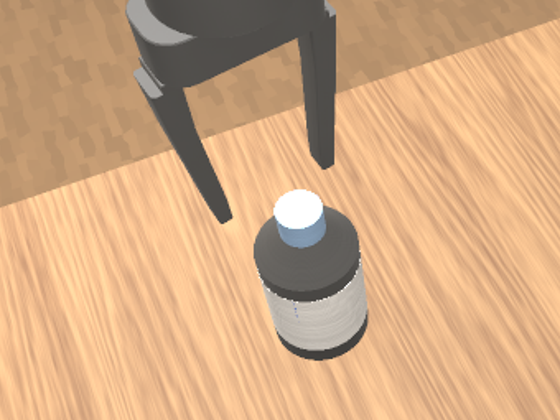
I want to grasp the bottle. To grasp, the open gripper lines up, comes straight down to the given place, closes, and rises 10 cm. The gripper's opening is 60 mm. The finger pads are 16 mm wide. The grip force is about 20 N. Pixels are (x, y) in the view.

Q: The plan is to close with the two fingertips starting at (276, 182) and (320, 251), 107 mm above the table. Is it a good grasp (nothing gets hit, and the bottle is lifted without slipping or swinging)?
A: Yes
